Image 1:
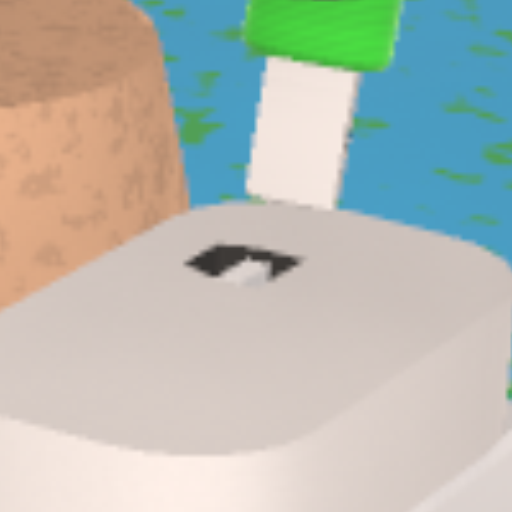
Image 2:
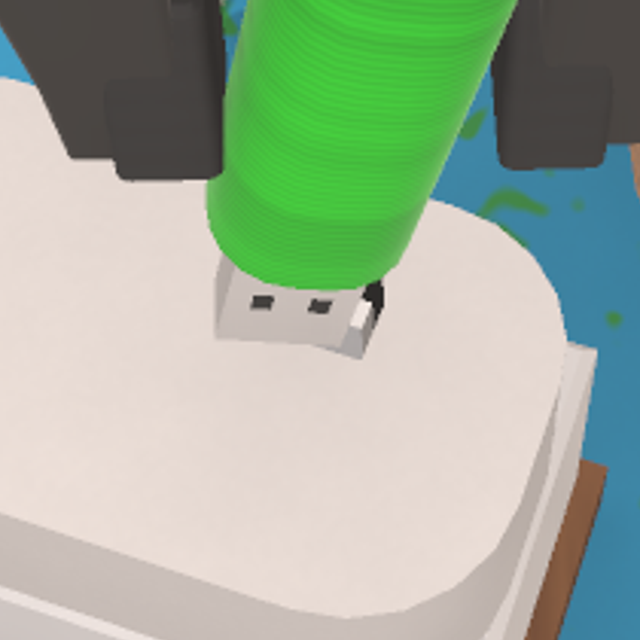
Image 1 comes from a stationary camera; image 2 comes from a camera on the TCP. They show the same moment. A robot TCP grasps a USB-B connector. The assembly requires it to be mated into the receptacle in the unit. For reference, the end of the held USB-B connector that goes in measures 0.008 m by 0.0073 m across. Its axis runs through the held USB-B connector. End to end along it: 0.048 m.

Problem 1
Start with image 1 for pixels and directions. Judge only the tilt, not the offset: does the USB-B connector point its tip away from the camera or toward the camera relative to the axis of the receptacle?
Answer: toward
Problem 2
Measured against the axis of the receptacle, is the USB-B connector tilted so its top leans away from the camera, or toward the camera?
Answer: away
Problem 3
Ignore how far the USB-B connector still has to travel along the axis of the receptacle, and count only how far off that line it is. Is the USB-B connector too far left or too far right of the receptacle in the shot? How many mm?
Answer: Right, 4 mm
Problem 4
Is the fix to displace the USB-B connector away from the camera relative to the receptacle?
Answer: Yes
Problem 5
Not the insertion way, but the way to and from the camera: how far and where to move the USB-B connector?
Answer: 3 mm farther from the camera
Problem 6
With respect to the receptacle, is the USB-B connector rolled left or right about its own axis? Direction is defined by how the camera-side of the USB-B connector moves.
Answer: right
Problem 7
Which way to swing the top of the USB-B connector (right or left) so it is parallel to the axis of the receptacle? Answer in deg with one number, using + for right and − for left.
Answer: -5.6
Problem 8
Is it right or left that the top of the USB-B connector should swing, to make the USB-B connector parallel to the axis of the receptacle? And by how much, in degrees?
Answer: left, 5.6°
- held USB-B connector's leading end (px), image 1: (291, 198)
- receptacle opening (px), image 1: (241, 263)
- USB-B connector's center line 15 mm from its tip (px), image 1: (322, 20)
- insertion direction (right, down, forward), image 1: [-0.13, 0.92, 0.37]
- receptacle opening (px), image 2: (322, 296)
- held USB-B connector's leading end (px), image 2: (277, 292)
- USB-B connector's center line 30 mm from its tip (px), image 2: (366, 28)
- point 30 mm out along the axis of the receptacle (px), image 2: (304, 16)
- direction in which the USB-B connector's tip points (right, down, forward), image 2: [-0.22, 0.51, 0.83]
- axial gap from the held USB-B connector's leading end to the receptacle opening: 7 mm
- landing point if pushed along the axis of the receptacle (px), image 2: (283, 350)
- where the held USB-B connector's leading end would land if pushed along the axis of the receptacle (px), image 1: (286, 280)
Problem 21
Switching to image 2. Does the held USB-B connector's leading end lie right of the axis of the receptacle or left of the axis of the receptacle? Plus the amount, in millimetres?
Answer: left, 3 mm
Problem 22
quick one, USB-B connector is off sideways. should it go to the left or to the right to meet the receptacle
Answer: to the right
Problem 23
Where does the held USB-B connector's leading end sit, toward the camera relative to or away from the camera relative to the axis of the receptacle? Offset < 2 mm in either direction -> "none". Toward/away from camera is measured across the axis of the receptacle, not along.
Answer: toward
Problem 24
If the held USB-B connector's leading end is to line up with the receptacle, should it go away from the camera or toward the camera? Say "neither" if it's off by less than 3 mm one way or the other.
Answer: away
